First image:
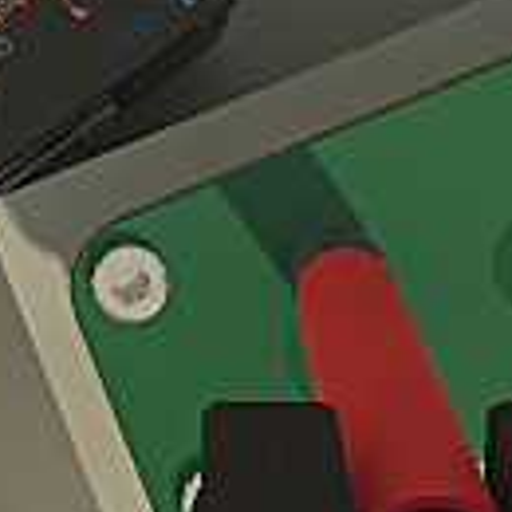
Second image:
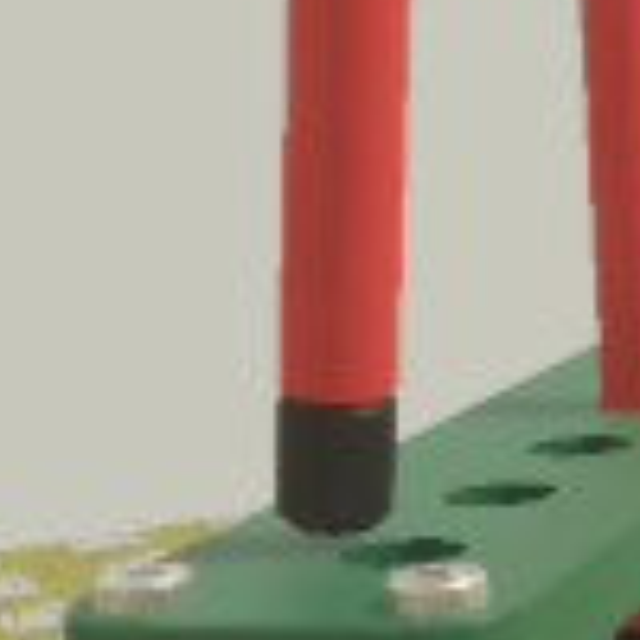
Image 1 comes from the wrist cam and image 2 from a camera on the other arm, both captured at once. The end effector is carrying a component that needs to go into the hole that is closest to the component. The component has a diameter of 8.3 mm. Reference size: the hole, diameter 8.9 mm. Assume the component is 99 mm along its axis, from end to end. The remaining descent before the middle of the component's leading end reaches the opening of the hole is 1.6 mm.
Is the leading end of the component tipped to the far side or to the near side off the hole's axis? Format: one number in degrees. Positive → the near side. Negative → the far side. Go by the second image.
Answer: -7
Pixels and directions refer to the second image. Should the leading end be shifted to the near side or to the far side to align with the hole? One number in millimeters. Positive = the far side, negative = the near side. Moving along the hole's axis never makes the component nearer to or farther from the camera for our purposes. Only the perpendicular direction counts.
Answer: -4.9
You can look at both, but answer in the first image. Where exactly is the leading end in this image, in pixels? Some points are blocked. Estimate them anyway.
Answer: x=338, y=273
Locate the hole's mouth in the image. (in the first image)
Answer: x=334, y=351
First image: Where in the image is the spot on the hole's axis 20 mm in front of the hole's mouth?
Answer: x=357, y=368
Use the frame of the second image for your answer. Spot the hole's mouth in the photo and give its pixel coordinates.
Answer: x=402, y=553
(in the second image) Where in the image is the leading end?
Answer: x=334, y=521
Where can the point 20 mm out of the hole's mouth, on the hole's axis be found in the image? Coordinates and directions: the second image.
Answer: x=383, y=265
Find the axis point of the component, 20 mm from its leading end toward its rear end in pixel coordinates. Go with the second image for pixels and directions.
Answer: x=342, y=245
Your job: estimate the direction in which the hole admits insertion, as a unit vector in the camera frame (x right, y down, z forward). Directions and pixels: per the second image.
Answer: [0.04, 0.99, 0.10]
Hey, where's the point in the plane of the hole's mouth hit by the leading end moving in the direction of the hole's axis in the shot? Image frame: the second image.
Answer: x=335, y=544
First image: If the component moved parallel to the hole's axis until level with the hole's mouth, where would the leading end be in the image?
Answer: x=336, y=273
